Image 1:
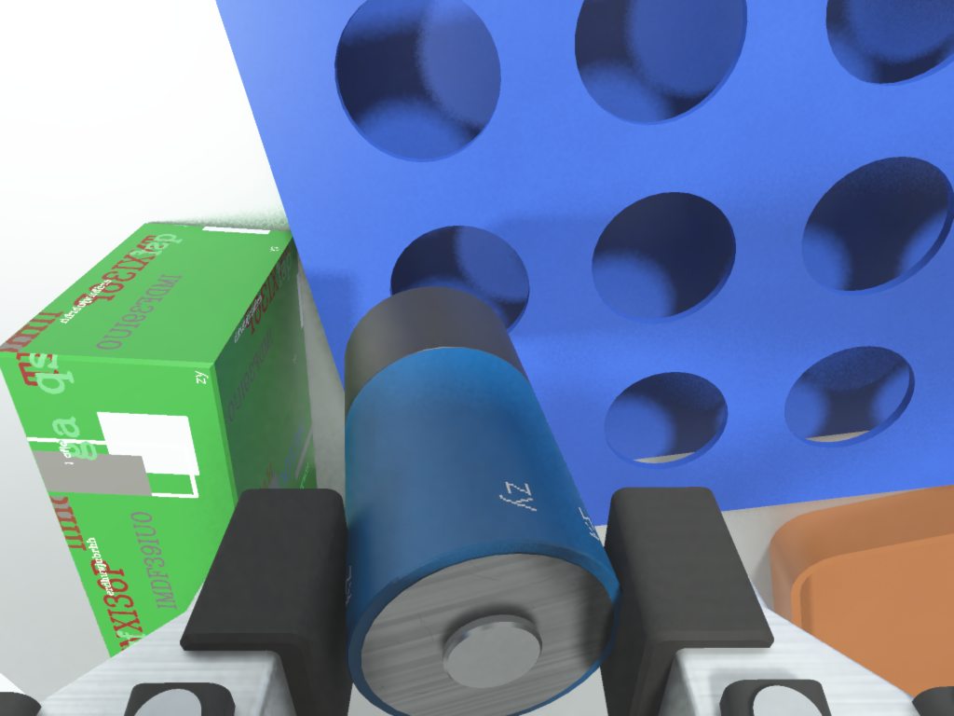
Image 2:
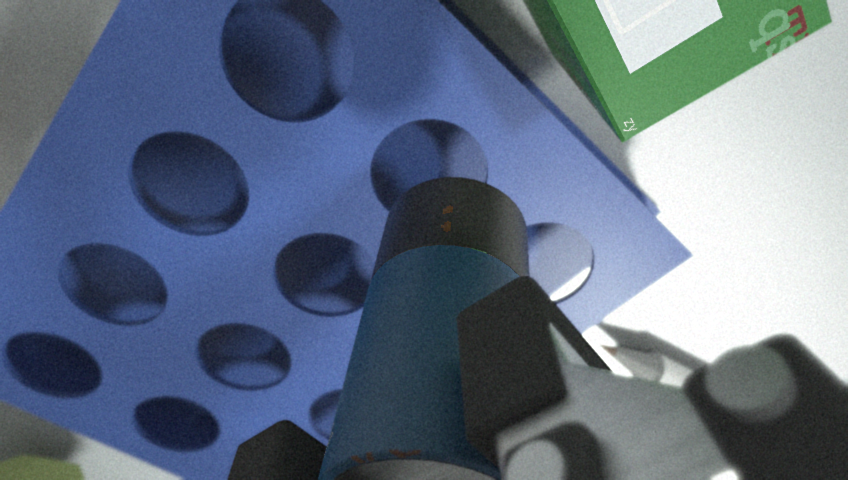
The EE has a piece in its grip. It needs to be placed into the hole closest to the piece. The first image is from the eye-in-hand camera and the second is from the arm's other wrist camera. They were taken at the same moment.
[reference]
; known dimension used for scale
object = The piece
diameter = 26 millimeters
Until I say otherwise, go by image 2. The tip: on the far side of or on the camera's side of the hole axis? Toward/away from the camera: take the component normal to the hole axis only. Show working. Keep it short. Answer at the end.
Image 2: tip at [455, 234], hole at [429, 175]
Image 1: tip at [429, 361], hole at [459, 291]
Let g be the gap along the axis, d the offset away from image 2's camera, and s the offset to the right in image 2
s ≈ 4.4 mm
In image 2 it looks 11.1 mm out along the axis: 0.45 g + 0.89 d - 0.04 s = 11.1
In image 1 it looks 11.0 mm out along the axis: 0.45 g - 0.77 d - 0.45 s = 11.0
Solving: g = 27.1 mm, d = -1.0 mm
Answer: camera's side
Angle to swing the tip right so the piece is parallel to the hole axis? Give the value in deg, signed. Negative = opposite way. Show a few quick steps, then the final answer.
Tip at [455, 234]
30 mm back along its center line: [441, 368]
If it were straight, that would be at [469, 352]
The difference has a component of 28.6 px left
At about 7.14 px/mm, that's 28.6 / 7.14 = 4.0 mm
Its tail end leans asin(4.0 / 30) = 8° that way, so its tip points right
Answer: -8
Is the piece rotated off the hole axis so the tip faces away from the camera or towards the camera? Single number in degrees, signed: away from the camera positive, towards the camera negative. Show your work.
Tip at [455, 234]
30 mm back along its center line: [441, 368]
If it were straight, that would be at [469, 352]
The difference has a component of 17.0 px away from the camera
At about 5.1 px/mm, that's 17.0 / 5.1 = 3.3 mm
Its tail end leans asin(3.3 / 30) = 6° that way, so its tip points towards the camera
Answer: -6
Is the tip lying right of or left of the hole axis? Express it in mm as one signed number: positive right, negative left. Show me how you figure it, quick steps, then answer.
Tip at [455, 234], hole at [429, 175]
Gap along the axis ≈ 27.1 mm
Pushed straight in, it lands at [448, 169]
Its miss has a component of 19.4 px right
Scale that way ≈ 4.42 px/mm
Offset = 19.4 / 4.42 = 4.4 mm
Answer: +4.4
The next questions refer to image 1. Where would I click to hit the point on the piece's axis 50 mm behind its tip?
[491, 645]
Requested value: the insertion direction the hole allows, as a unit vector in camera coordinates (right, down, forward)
[-0.01, -0.53, 0.85]
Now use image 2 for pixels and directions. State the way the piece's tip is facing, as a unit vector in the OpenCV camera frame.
[0.11, -0.64, 0.76]
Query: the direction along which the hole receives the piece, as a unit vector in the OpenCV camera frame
[-0.01, -0.55, 0.84]
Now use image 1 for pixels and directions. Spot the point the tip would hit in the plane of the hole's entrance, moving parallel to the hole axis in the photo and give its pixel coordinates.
[437, 284]
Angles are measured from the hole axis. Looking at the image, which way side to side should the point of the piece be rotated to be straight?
Right
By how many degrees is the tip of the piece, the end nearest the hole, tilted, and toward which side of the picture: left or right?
10° to the left
